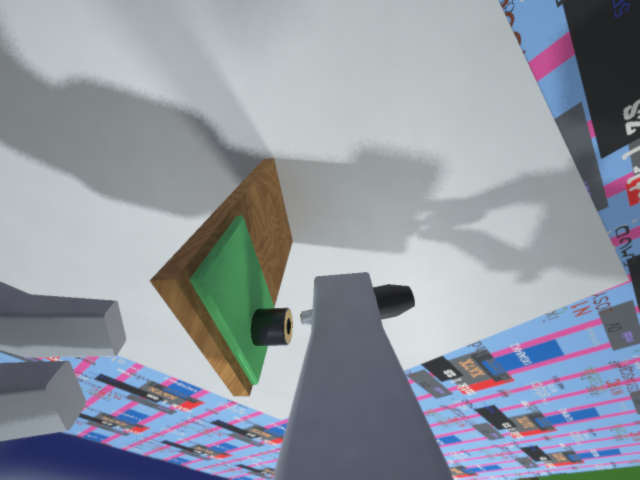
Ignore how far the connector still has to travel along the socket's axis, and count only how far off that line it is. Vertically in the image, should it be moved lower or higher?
Lower

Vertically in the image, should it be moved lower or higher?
Lower

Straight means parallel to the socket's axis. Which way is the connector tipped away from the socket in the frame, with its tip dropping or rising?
dropping

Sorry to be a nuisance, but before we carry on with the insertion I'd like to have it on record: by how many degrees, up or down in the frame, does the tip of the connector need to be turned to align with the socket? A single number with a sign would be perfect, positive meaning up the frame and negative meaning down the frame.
+9.5°

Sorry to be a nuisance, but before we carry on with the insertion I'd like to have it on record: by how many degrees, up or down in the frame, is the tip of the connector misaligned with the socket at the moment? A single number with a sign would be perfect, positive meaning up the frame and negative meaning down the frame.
-9.5°
